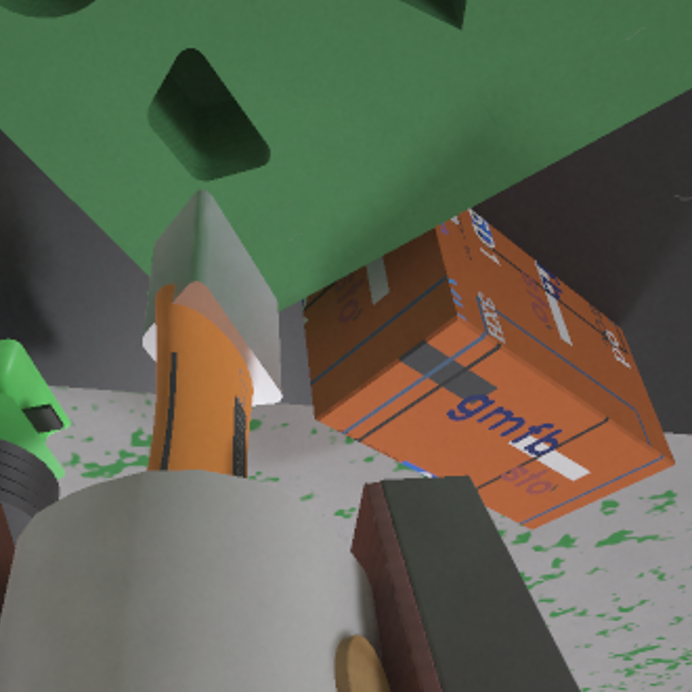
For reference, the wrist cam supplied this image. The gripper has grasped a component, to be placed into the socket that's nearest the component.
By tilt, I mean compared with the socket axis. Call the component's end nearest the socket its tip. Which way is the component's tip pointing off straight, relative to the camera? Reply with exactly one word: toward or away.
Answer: away

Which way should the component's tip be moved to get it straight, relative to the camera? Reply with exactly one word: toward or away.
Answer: toward

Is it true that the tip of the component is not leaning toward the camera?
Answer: Yes

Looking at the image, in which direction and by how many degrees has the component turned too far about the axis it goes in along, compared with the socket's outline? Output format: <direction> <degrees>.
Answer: clockwise 5

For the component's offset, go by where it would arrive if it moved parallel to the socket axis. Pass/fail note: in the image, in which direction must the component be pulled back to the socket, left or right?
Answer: Left

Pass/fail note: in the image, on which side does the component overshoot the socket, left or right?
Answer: Right

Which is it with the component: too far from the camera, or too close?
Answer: Too close to the camera, 1.8 mm.

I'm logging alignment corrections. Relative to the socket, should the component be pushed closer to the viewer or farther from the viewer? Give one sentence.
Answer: It should be pushed farther from the viewer.

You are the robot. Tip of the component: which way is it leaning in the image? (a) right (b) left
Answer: a

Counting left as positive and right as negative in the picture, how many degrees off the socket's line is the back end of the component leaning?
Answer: 2°
